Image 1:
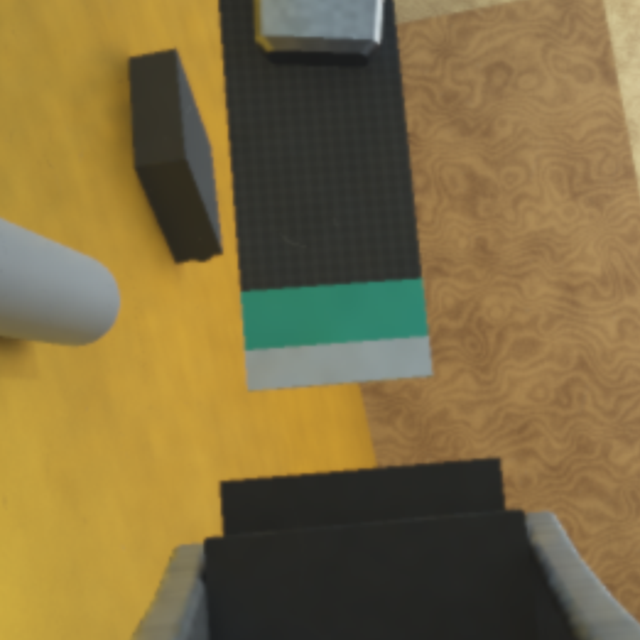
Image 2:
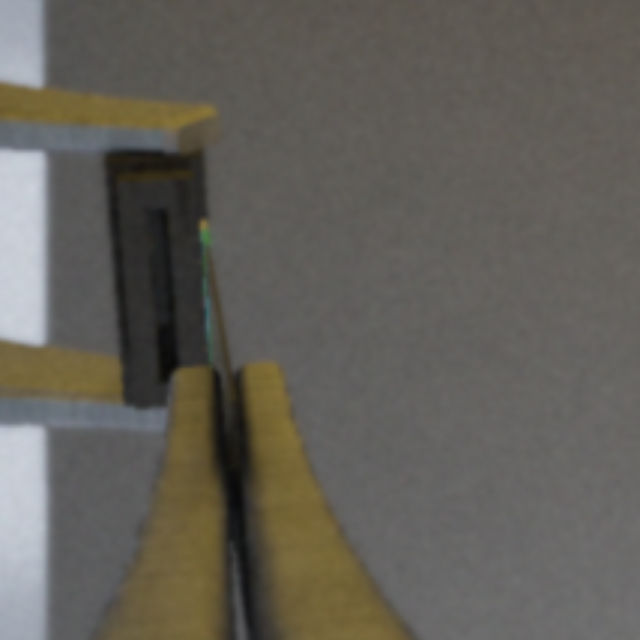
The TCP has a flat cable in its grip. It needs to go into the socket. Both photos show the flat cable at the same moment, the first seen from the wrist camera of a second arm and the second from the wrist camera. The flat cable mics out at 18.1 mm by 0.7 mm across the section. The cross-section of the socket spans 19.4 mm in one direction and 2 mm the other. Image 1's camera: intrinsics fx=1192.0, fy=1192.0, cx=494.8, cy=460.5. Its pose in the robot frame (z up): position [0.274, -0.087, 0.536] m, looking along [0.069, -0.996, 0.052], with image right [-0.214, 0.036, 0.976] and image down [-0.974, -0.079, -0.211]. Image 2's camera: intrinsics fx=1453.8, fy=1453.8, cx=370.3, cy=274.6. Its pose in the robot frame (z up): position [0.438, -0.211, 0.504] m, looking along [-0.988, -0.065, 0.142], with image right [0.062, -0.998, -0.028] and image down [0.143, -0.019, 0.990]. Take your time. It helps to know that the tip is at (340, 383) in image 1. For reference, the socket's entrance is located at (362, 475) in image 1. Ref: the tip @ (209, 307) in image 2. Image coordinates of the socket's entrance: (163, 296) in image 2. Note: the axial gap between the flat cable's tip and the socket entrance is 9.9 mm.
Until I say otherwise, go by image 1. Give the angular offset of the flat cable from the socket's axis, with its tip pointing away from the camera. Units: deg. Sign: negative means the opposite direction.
-1
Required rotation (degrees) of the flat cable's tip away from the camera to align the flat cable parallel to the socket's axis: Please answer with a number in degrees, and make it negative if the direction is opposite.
1
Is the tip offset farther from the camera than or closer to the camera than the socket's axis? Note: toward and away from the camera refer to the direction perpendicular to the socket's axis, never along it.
Farther
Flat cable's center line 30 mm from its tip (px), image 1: (315, 99)
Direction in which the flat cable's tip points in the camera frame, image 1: [0.11, 0.98, -0.16]
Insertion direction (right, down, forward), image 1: [0.10, 0.98, -0.15]
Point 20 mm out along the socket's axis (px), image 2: (161, 354)
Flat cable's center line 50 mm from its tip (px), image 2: (239, 508)
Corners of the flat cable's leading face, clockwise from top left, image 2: (199, 221), (206, 221), (218, 391), (211, 391)
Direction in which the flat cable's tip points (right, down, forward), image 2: [-0.15, -0.25, 0.96]
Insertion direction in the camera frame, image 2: [-0.13, -0.26, 0.96]
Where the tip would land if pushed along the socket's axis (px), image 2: (206, 281)
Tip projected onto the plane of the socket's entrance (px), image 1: (349, 483)
